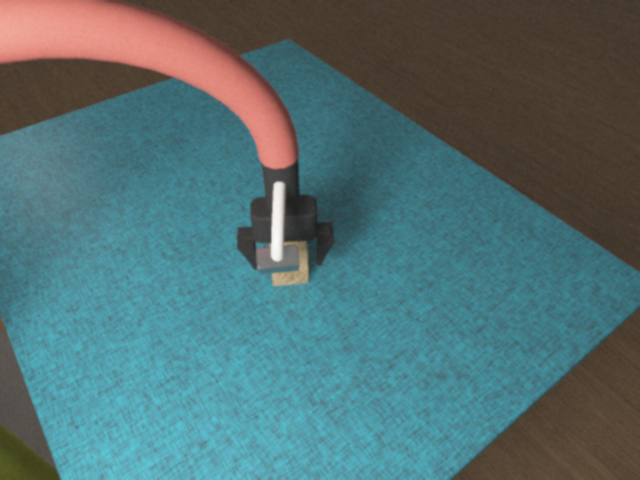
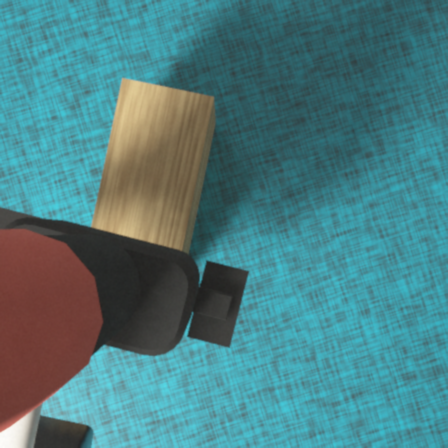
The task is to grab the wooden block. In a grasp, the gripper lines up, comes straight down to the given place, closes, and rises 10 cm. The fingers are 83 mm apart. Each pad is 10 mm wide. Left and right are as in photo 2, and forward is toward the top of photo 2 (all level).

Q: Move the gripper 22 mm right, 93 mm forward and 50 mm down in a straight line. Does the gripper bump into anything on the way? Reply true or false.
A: true
